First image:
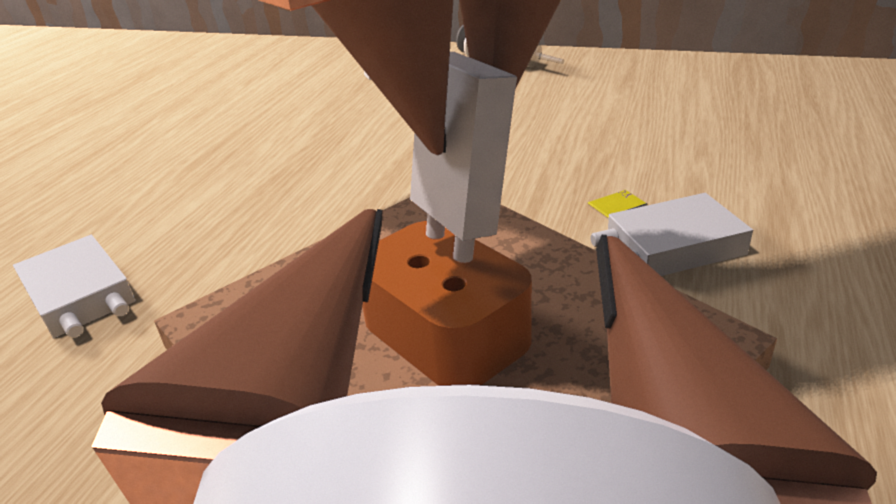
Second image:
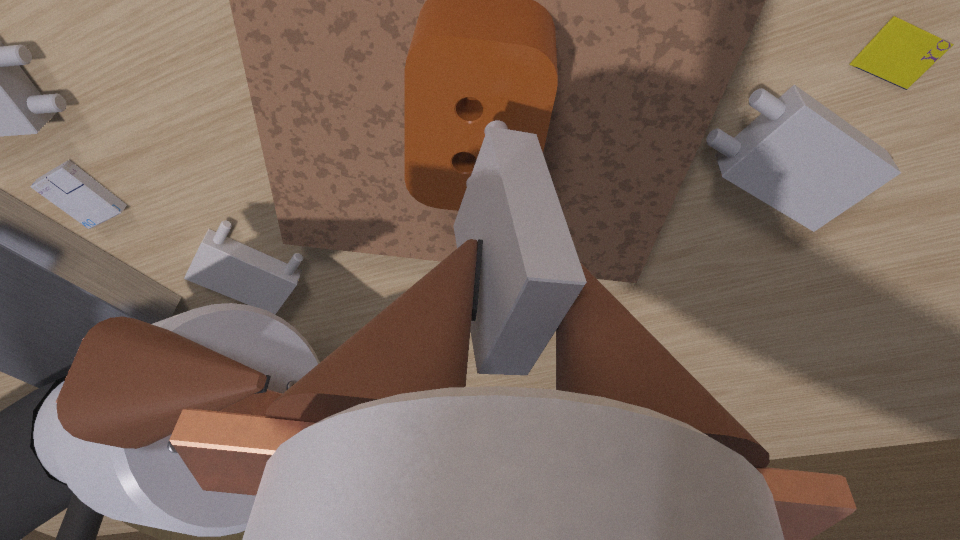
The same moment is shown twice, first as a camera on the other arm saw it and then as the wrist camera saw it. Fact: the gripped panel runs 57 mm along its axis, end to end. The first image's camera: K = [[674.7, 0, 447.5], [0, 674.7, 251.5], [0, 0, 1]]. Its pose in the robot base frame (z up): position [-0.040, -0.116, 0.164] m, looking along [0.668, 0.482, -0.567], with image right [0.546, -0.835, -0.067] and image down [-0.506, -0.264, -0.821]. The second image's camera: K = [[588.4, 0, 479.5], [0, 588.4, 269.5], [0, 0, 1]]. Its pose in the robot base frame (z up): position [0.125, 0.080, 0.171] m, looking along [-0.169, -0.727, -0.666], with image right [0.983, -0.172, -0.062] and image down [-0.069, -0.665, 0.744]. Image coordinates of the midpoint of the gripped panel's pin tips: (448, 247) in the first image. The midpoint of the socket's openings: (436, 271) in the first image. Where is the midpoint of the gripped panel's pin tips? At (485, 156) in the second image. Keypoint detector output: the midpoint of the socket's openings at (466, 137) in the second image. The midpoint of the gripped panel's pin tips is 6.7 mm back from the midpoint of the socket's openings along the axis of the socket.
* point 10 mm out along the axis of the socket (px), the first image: (433, 245)
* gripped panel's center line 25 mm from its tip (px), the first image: (455, 172)
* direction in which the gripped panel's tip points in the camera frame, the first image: [-0.08, 0.89, 0.45]
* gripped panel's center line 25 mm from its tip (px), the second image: (501, 221)
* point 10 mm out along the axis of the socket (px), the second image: (463, 160)
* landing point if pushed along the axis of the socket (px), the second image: (487, 140)
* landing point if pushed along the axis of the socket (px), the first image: (449, 264)
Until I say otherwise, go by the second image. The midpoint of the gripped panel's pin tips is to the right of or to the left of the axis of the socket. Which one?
right
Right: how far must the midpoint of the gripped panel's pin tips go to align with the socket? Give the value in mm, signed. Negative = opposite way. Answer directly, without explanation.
-5.6
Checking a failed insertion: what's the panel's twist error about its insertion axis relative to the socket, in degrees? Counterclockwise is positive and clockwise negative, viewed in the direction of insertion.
-11°
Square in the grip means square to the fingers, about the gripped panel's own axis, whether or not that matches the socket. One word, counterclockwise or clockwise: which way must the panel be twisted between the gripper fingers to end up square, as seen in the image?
counterclockwise
